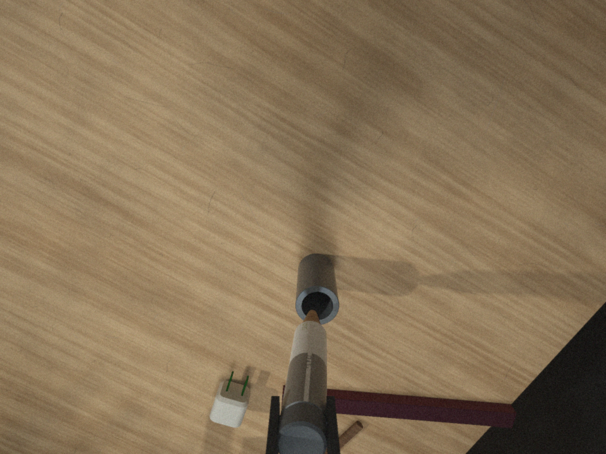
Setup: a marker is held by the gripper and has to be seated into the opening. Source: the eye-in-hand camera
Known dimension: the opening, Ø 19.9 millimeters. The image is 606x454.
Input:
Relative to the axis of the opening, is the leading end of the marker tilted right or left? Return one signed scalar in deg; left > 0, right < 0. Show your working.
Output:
Leading end at (312,307)
50 mm back along its center line: (309,347)
If it were straight, that would be at (313,356)
The difference has a component of 3.8 px left
At about 1.99 px/mm, that's 3.8 / 1.99 = 1.9 mm
Its rear end leans asin(1.9 / 50) = 2° that way, so its leading end points right
Answer: -2
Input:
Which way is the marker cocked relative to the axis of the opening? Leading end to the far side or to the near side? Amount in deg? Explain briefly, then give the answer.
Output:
Leading end at (312,307)
50 mm back along its center line: (309,347)
If it were straight, that would be at (313,356)
The difference has a component of 8.6 px to the near side
At about 1.71 px/mm, that's 8.6 / 1.71 = 5.0 mm
Its rear end leans asin(5.0 / 50) = 6° that way, so its leading end points to the far side
Answer: far side, 6°
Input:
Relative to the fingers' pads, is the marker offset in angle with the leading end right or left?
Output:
right
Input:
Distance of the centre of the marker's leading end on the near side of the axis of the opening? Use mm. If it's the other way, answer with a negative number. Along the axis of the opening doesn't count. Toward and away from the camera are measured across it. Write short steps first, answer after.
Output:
Leading end at (312,307), opening at (317,306)
Gap along the axis ≈ 1.6 mm
Pushed straight in, it lands at (312,306)
Its miss has a component of 0.4 px to the far side
Scale that way ≈ 1.43 px/mm
Offset = 0.4 / 1.43 = 0.3 mm
Answer: -0.3
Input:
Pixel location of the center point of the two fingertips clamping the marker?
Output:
(303,411)
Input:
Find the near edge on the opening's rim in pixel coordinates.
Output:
(316,291)
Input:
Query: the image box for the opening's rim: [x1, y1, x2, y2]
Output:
[301, 291, 333, 320]
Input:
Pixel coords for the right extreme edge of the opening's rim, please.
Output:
(333,305)
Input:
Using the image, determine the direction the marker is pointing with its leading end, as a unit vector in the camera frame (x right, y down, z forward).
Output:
[0.06, -0.20, 0.98]
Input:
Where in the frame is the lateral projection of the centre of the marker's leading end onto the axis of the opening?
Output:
(317,307)
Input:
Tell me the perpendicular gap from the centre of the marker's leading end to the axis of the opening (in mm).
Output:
2.8 mm
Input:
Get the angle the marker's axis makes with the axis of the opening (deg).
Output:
6°
